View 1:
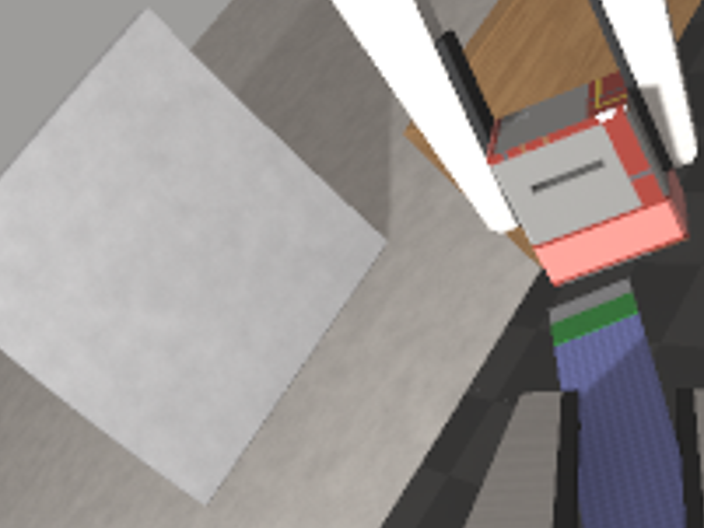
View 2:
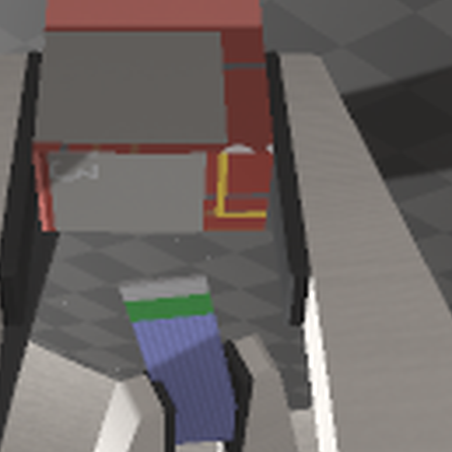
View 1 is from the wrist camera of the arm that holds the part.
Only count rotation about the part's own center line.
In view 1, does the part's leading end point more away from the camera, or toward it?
away

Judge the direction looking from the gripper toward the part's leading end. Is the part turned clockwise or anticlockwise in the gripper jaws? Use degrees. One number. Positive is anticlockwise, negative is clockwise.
21

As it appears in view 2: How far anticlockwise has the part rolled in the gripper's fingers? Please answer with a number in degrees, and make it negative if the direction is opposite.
-21

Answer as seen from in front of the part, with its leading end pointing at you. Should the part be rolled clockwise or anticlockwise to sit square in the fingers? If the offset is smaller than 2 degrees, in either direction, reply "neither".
anticlockwise
